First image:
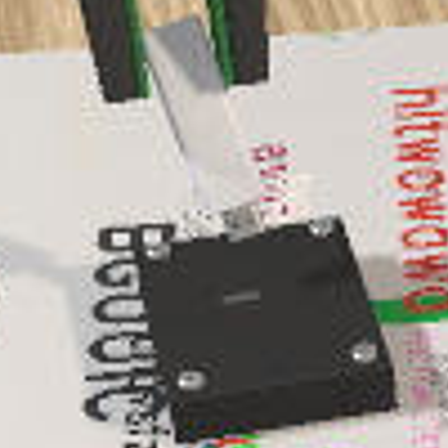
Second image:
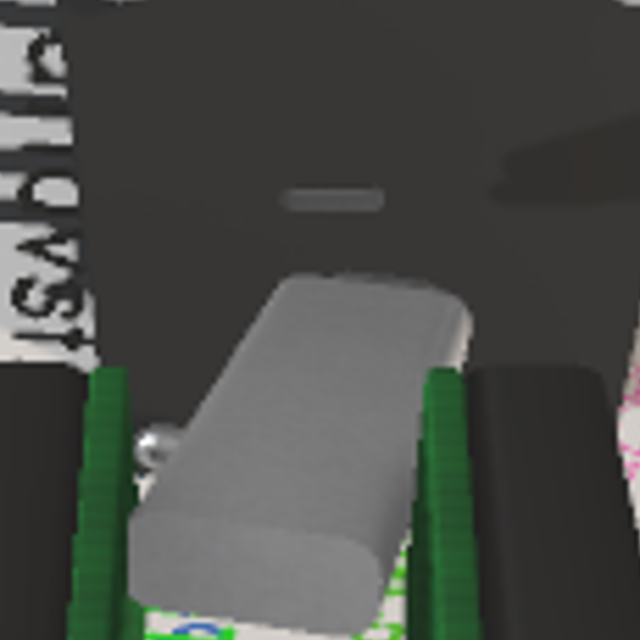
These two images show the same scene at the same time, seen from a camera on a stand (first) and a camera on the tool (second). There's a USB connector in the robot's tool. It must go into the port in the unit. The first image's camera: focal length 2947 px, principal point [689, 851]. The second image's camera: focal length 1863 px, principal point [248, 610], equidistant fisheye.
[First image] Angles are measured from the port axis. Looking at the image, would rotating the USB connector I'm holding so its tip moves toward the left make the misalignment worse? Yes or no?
No

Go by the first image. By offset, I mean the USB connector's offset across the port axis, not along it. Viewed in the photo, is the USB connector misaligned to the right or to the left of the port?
Right

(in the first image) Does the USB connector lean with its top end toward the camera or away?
away

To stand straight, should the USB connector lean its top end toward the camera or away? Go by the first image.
toward

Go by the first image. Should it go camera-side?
Yes.
